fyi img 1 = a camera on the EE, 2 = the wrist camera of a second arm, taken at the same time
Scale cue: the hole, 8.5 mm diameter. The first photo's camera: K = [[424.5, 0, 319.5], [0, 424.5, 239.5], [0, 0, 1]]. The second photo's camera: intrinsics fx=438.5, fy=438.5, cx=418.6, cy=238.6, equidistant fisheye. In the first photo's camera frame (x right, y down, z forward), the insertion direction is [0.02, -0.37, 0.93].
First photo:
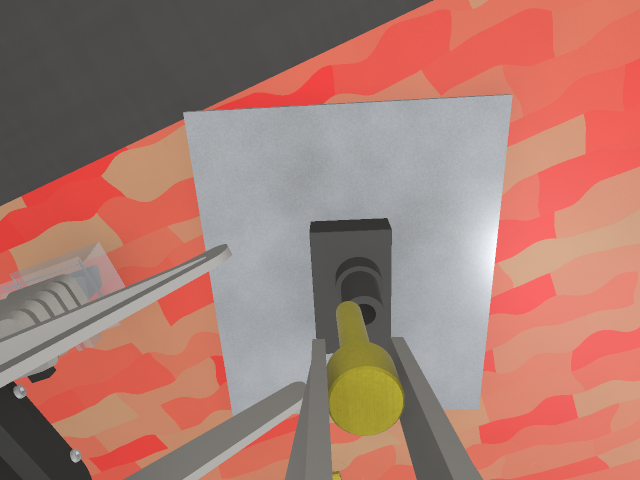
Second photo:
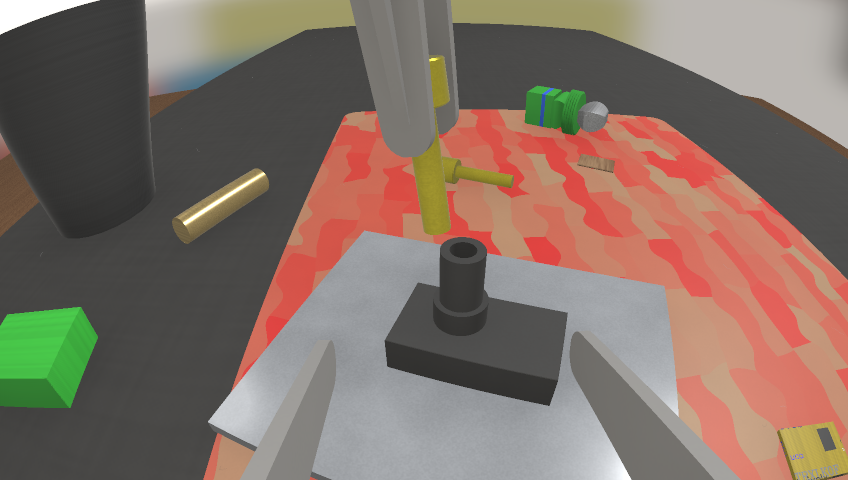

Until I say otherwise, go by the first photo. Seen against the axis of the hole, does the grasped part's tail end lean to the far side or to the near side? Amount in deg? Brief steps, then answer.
If it were straight, the grasped part would be seen about 31° from end-on
It's seen about 23° from end-on
Its tail end leans 31 - 23 = 8° to the near side, so its tip points to the far side
So: 8° to the near side
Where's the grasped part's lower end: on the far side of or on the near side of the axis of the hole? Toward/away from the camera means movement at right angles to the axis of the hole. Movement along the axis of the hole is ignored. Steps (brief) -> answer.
The first photo: tip at (348, 312), hole at (363, 314)
The second photo: tip at (437, 228), hole at (463, 249)
Let g be the gap along the axis, d the offset away from the first photo's camera, and s the offset to the right in the first photo
s ≈ -4.8 mm
In the first photo it looks -1.1 mm out along the axis: 0.53 g + 0.85 d + 0.03 s = -1.1
In the second photo it looks 5.8 mm out along the axis: 0.82 g - 0.09 d + 0.56 s = 5.8
Solving: g = 9.6 mm, d = -7.1 mm
So: Near side
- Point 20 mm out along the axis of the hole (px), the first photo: (368, 350)
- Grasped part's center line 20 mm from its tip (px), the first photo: (354, 341)
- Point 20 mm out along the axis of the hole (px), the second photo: (465, 191)
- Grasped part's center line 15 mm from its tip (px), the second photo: (430, 179)
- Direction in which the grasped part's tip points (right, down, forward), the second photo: [0.15, 0.87, 0.47]
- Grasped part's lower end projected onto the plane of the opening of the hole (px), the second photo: (437, 255)
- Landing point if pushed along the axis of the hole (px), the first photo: (347, 297)
